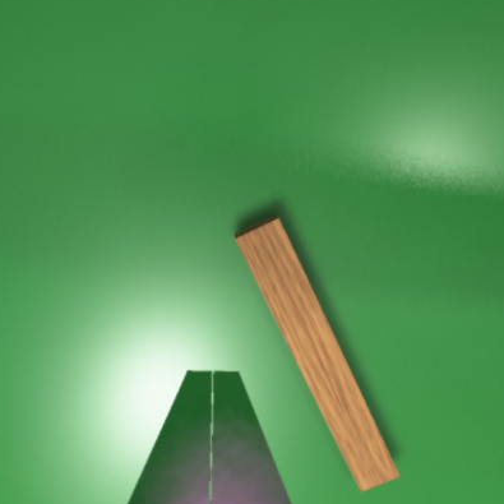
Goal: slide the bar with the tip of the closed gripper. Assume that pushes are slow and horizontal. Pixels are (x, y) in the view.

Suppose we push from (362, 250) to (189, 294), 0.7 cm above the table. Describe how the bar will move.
It slides, and turns counterclockwise by about 35° (seen from above).
